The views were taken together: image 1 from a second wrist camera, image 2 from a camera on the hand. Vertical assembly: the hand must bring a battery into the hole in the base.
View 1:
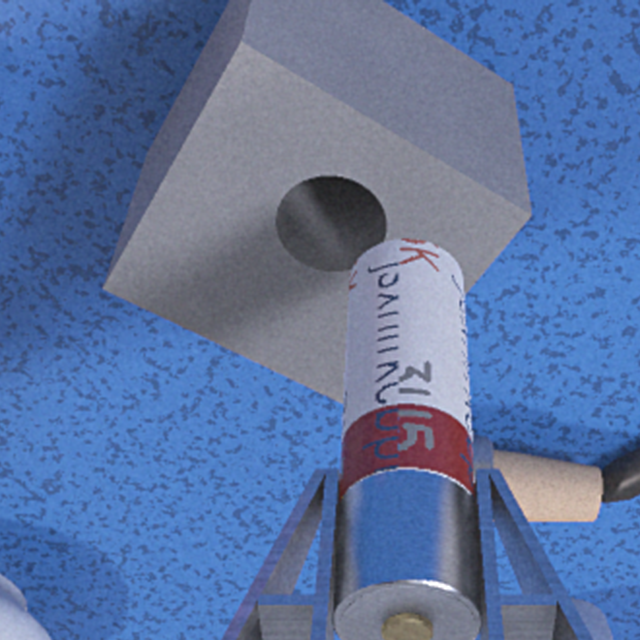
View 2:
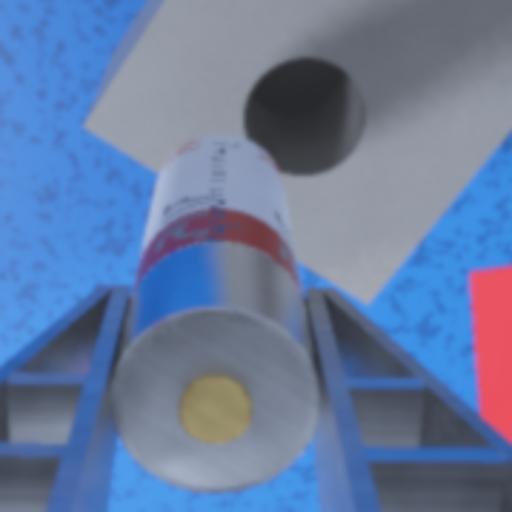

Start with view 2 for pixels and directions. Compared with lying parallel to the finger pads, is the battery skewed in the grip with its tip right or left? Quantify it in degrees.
0°
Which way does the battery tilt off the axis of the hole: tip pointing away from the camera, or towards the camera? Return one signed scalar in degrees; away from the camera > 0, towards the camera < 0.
4
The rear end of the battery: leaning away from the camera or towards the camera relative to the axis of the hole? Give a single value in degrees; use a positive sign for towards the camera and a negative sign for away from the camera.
4
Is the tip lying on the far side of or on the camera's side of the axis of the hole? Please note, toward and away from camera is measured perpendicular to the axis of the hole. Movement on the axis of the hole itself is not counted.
Far side
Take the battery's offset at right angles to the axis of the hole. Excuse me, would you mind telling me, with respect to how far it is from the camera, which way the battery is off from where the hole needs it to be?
Too far from the camera
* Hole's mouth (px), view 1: (331, 225)
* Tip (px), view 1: (406, 283)
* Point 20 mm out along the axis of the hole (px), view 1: (325, 291)
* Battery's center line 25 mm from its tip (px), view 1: (406, 394)
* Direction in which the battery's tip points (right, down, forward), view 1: [0.00, -0.75, 0.66]
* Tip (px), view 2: (220, 196)
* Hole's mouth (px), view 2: (304, 118)
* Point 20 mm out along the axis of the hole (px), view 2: (313, 157)
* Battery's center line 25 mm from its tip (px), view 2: (219, 254)
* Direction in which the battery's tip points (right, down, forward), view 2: [-0.01, -0.36, 0.93]
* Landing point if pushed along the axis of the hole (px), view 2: (221, 144)
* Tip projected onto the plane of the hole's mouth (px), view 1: (406, 202)
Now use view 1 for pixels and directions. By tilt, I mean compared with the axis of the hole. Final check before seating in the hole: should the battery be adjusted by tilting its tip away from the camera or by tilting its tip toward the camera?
It should be adjusted by tilting its tip 4° away from the camera.
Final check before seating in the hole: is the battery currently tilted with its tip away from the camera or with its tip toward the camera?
It is tilted with its tip 4° toward the camera.
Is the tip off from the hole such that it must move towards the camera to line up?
No
